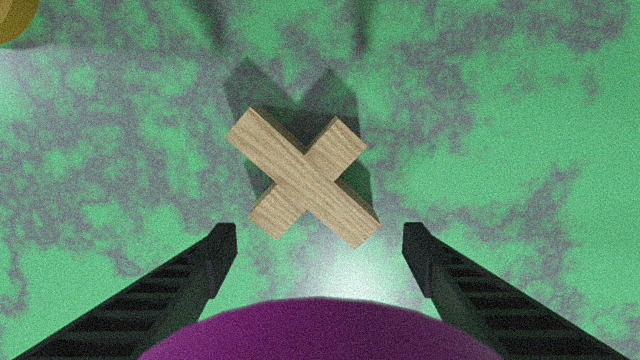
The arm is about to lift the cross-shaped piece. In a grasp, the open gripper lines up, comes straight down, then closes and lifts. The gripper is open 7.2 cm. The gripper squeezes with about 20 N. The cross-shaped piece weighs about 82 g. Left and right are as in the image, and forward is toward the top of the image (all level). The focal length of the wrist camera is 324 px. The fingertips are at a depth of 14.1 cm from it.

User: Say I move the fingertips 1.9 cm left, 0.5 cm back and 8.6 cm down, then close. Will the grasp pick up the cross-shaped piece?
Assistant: No.
